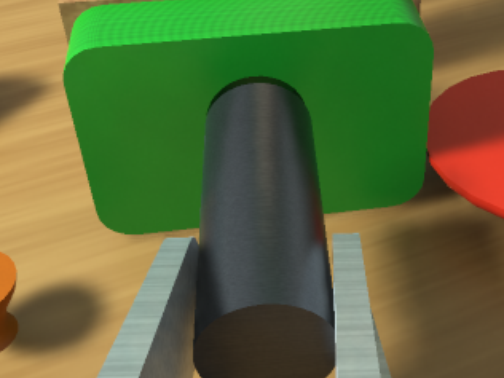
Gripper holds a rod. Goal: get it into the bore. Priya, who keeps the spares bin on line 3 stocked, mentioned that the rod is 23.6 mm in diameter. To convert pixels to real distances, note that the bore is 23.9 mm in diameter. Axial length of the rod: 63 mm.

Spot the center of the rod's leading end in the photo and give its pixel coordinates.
(259, 128)

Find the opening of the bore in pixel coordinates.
(257, 118)

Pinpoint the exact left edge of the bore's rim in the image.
(206, 124)

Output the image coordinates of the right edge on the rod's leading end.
(311, 123)

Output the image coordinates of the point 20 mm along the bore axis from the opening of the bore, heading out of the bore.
(263, 171)

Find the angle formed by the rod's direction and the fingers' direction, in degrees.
18 degrees

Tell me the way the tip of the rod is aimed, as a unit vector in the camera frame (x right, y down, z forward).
[-0.11, -0.60, 0.80]

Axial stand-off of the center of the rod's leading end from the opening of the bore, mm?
12.0 mm

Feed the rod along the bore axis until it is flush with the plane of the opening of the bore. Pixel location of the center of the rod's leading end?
(255, 97)

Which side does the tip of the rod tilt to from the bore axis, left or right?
Right

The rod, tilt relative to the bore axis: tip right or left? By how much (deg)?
Right, 3 degrees

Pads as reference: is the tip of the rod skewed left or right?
Left

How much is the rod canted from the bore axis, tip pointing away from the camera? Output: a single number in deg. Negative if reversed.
1

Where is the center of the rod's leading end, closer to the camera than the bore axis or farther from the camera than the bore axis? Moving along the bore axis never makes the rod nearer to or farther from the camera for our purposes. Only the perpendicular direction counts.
Closer

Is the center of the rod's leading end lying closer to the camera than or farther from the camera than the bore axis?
Closer

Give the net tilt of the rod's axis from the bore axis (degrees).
3 degrees
